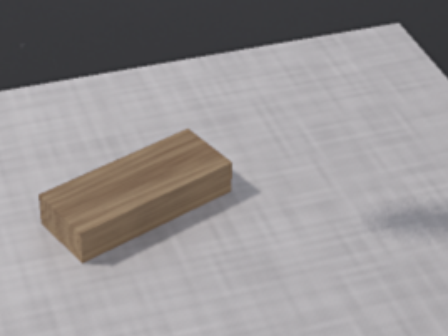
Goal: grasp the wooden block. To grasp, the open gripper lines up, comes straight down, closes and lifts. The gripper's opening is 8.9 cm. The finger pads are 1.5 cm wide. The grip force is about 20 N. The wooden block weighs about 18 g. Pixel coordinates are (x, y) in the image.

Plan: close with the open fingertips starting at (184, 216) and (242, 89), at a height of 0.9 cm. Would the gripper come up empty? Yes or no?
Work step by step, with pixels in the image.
Way in: clear.
The fingers overlap it by 0.6 cm from their tips.
They meet a corner or a slope.
That's too steep for friction to hold.
Answer: Yes
